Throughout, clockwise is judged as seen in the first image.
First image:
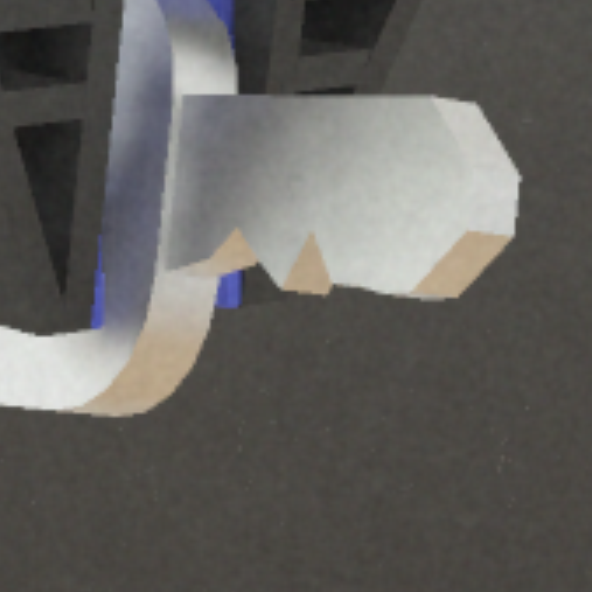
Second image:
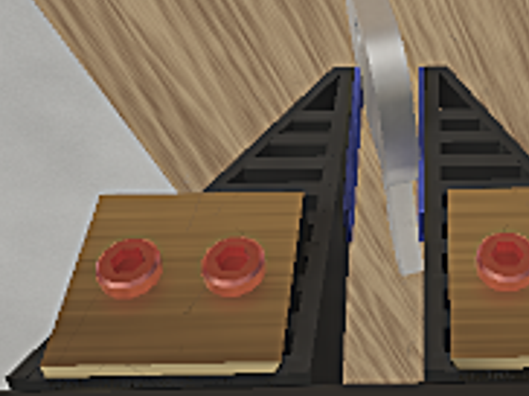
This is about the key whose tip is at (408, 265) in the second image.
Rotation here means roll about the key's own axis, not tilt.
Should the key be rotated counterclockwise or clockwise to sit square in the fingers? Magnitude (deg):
13 deg counterclockwise
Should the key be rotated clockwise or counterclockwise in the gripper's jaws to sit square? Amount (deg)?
13 deg counterclockwise
